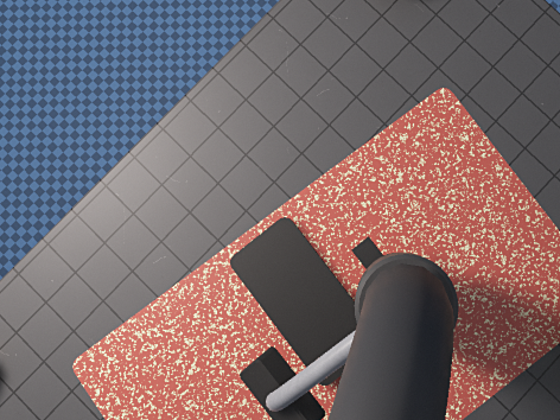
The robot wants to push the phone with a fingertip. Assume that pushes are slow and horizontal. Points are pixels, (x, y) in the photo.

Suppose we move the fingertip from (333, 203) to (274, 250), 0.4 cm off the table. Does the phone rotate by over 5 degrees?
Yes.

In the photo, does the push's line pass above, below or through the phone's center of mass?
Above it

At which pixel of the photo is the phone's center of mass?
(304, 299)

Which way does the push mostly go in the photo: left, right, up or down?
left
